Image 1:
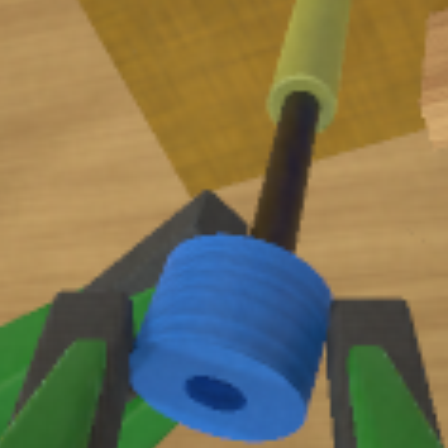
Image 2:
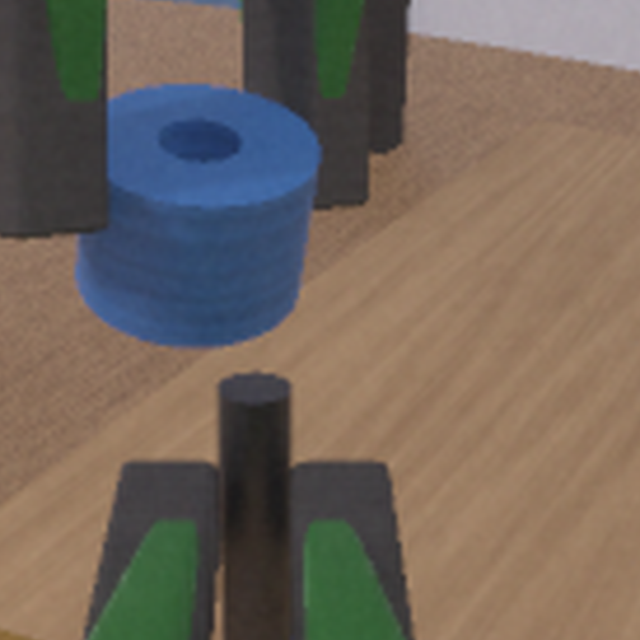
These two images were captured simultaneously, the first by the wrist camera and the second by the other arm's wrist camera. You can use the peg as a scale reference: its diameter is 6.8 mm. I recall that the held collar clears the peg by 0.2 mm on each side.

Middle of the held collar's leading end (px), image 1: [249, 289]
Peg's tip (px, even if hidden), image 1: [259, 305]
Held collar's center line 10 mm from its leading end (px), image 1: [226, 359]
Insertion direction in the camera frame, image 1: [0.12, -0.51, 0.85]
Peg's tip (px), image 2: [254, 387]
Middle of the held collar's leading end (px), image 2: [188, 278]
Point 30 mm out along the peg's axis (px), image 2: [252, 52]
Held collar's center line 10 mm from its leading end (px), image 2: [195, 187]
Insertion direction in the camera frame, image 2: [0.00, 0.93, 0.37]
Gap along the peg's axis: 8 mm
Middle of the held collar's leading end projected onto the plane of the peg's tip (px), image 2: [190, 360]
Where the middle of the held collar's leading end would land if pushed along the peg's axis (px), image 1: [258, 250]
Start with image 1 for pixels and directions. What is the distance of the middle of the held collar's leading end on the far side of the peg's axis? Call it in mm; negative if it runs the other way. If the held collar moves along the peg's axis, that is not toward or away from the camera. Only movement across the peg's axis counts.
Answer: -9
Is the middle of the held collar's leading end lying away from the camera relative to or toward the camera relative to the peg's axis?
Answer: Toward
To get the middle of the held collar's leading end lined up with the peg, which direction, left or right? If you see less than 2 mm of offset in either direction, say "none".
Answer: none
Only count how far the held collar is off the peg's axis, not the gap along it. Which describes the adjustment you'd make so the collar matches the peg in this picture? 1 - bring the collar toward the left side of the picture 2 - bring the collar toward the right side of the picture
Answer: 2
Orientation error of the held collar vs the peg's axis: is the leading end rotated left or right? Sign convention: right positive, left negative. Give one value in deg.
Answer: 5
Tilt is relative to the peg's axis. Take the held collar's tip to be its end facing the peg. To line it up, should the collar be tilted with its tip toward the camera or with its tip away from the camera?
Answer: Tilt it 18° with its tip away from the camera.
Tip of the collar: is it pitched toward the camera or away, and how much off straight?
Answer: Toward, 18°
